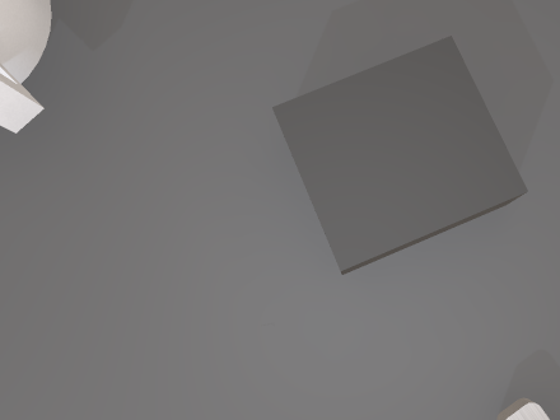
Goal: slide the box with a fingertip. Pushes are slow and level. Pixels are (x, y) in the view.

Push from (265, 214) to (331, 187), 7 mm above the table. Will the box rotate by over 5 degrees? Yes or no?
No
